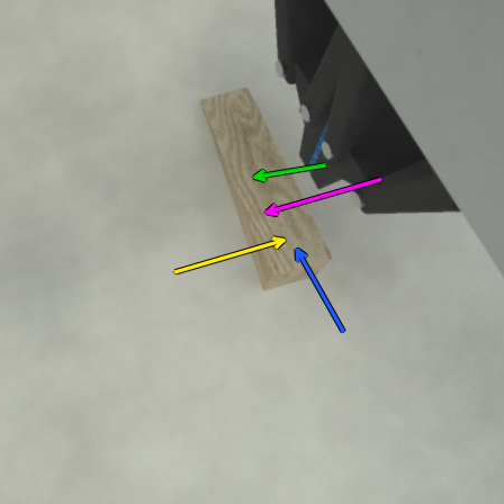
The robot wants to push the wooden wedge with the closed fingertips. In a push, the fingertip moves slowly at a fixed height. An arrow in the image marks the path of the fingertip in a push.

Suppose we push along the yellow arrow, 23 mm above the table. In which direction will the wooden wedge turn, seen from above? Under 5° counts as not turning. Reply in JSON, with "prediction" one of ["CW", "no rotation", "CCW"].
{"prediction": "CCW"}
